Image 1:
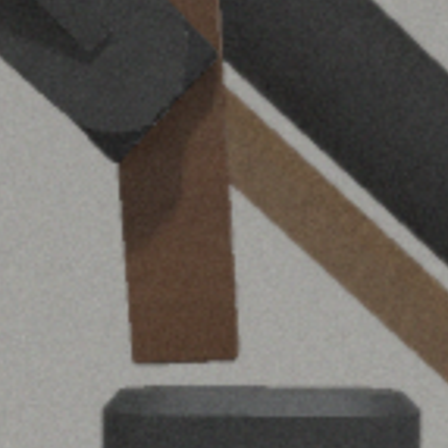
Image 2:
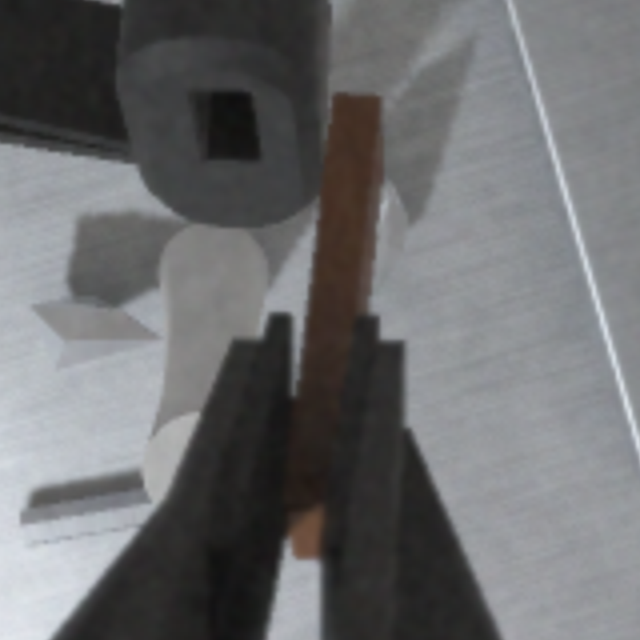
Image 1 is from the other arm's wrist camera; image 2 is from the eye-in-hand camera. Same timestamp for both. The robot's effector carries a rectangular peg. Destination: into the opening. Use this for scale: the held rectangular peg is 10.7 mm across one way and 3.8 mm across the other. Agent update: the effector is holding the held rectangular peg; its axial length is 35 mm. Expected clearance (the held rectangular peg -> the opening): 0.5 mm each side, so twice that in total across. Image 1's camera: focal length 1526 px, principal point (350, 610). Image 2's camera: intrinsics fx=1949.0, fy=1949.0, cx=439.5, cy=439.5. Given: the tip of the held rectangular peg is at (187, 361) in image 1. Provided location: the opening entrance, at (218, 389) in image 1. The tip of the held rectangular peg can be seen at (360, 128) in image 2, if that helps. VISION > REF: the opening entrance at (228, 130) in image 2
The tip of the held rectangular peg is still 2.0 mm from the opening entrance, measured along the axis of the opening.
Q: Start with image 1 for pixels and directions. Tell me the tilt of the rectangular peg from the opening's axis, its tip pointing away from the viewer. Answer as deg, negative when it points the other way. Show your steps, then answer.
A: If it were straight, the rectangular peg would be seen about 87° from end-on
It's seen about 84° from end-on
Its back end leans 87 - 84 = 3° toward the viewer, so its tip points away from the viewer
So: 3

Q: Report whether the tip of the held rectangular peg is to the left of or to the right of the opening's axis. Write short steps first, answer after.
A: Tip at (187, 361), opening at (218, 389)
Gap along the axis ≈ 2.0 mm
Pushed straight in, it lands at (187, 382)
Its miss has a component of 31.4 px to the left
Scale that way ≈ 10.13 px/mm
Offset = 31.4 / 10.13 = 3.1 mm
So: left

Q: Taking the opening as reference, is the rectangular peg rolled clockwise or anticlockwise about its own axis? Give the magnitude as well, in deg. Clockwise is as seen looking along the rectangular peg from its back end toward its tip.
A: anticlockwise, 1 degree

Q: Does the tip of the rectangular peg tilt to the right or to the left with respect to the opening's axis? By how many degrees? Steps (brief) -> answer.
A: Tip at (187, 361)
20 mm back along its center line: (173, 158)
If it were straight, that would be at (184, 159)
The difference has a component of 11.0 px to the left
At about 10.13 px/mm, that's 11.0 / 10.13 = 1.1 mm
Its back end leans asin(1.1 / 20) = 3° that way, so its tip points to the right
So: right, 3 degrees

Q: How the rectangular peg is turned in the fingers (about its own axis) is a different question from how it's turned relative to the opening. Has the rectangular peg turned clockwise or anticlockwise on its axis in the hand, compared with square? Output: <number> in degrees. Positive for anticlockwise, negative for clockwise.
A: 0

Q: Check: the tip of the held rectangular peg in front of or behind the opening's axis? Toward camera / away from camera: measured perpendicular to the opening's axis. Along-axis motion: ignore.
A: behind

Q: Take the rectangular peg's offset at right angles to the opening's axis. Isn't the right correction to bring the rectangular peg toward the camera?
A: Yes
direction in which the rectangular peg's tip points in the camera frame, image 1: [0.04, 0.96, 0.27]
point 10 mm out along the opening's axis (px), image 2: (221, 239)
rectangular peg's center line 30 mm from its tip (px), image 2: (319, 473)
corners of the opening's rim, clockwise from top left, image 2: (191, 92), (251, 93), (262, 165), (206, 164)
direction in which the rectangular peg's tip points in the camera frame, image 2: [0.08, -0.91, 0.40]
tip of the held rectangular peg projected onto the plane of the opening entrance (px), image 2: (360, 106)
